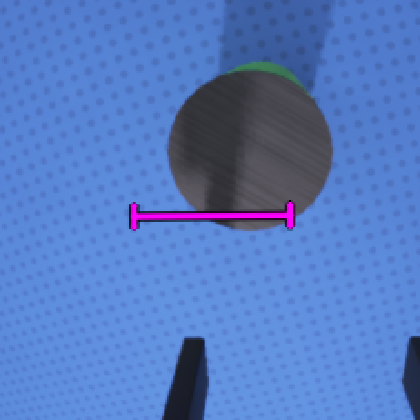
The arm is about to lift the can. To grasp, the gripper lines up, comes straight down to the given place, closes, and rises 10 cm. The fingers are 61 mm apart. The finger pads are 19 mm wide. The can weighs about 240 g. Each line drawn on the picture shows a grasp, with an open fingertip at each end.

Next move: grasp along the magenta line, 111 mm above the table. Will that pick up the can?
No
